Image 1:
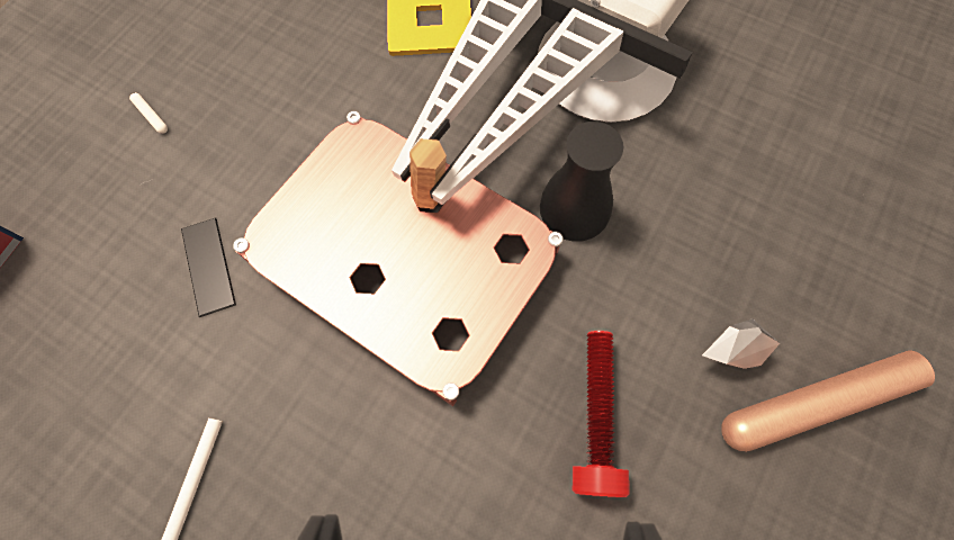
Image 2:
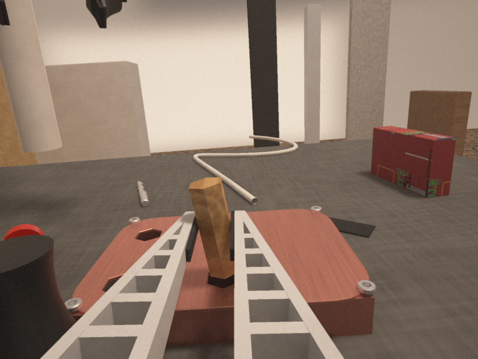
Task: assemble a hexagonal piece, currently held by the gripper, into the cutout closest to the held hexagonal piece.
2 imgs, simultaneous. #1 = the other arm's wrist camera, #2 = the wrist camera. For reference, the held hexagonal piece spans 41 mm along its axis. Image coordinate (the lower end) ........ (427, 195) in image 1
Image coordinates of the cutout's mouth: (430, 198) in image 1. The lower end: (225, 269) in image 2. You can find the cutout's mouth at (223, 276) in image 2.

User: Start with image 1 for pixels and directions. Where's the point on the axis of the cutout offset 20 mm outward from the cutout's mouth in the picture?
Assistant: (425, 177)
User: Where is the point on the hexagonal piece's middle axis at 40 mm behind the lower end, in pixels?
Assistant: (427, 154)
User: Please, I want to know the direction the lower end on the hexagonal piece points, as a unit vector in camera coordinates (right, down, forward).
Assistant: [-0.10, 0.29, 0.95]
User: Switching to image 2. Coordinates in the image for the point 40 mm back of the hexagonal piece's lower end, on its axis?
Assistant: (205, 185)
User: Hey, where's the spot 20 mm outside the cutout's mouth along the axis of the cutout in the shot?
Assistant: (220, 236)
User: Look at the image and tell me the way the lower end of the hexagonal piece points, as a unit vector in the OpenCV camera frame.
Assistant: [0.19, 0.94, 0.30]
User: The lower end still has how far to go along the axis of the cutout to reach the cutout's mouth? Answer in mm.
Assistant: 3.4 mm
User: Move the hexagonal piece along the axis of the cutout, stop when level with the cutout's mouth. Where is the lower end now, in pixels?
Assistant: (226, 275)
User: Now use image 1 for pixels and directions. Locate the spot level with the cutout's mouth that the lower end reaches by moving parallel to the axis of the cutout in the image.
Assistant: (427, 198)
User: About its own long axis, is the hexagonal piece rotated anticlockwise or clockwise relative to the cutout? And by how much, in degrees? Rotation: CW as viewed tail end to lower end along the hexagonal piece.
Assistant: 0 deg
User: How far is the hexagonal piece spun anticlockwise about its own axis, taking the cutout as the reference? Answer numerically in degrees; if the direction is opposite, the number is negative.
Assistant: 0
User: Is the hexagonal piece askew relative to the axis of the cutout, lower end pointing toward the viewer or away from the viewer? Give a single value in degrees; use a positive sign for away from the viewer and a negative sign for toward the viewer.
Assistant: 5
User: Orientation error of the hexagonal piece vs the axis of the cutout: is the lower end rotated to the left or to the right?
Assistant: left
